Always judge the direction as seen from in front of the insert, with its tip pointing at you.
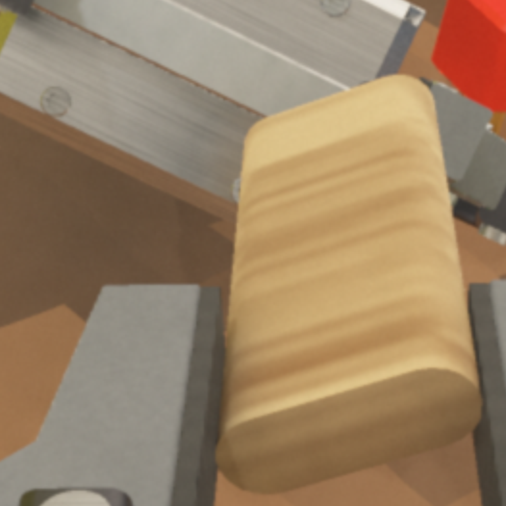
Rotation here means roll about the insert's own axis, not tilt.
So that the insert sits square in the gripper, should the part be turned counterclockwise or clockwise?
Counterclockwise
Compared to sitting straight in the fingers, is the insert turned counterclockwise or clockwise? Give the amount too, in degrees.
Clockwise, 20°
